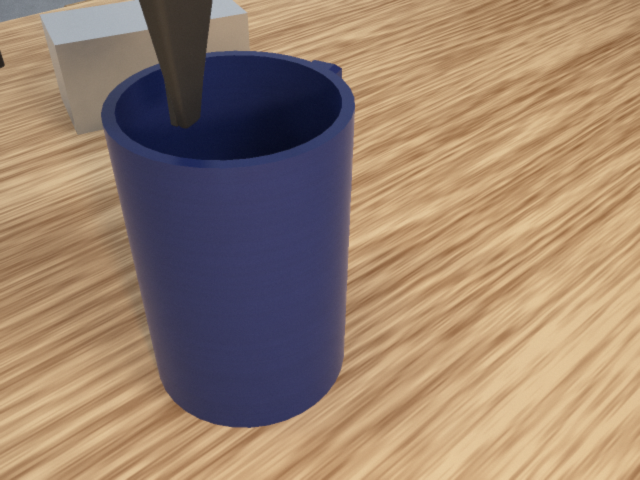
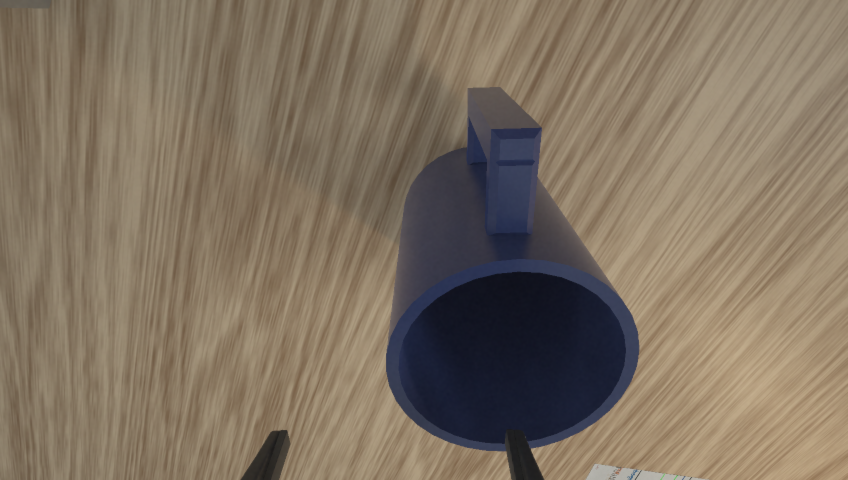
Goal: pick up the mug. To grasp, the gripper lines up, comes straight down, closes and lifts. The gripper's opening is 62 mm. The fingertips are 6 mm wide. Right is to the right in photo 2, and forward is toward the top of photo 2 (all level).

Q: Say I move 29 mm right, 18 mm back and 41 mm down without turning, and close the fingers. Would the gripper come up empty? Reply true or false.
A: true

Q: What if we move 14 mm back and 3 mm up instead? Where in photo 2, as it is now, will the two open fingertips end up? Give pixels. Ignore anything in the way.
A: [292, 477] and [503, 476]

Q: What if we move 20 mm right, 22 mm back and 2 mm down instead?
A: [365, 477] and [562, 477]

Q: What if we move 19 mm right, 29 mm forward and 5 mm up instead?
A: [344, 375] and [596, 374]
